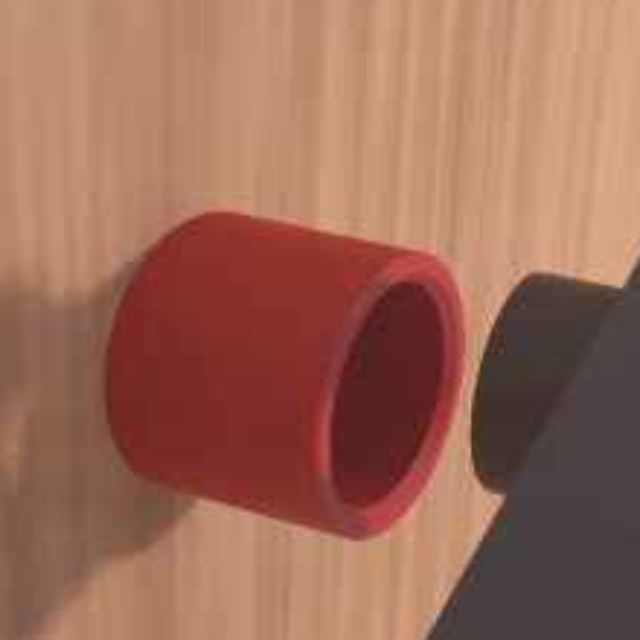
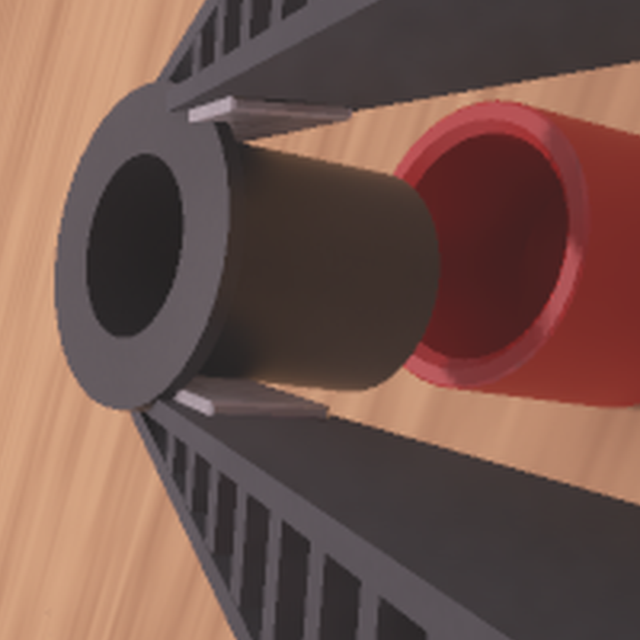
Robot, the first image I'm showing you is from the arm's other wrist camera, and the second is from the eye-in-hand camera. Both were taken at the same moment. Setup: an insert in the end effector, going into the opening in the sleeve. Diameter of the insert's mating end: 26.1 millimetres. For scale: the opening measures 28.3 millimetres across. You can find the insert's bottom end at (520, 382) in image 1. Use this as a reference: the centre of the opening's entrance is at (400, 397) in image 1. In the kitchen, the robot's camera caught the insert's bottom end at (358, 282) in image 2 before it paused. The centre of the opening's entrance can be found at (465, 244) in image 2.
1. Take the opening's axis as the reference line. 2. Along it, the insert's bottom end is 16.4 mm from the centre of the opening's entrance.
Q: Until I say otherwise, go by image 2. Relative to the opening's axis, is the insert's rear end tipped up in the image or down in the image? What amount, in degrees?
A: 0°

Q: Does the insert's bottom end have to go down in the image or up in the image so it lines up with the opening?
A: up

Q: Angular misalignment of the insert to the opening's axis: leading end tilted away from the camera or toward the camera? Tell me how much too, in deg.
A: 0°

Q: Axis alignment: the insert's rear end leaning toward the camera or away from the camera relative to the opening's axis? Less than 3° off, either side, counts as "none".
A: none

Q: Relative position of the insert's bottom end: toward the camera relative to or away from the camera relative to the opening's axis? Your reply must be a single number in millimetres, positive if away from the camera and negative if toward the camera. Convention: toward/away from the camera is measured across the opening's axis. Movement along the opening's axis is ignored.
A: -1.3

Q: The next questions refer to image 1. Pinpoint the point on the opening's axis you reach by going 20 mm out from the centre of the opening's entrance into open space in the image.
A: (551, 434)

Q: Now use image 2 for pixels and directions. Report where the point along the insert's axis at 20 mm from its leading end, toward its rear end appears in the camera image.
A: (218, 259)

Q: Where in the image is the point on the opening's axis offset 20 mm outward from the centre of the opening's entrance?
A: (339, 219)

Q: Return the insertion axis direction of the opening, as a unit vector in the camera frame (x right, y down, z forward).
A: [0.89, 0.11, 0.45]

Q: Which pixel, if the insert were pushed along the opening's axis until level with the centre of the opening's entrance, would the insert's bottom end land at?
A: (460, 299)

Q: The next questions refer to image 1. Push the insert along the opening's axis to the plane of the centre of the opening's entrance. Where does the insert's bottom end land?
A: (393, 352)

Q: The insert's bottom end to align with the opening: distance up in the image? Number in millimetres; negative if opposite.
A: -5.0

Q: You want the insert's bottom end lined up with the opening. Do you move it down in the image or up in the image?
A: down
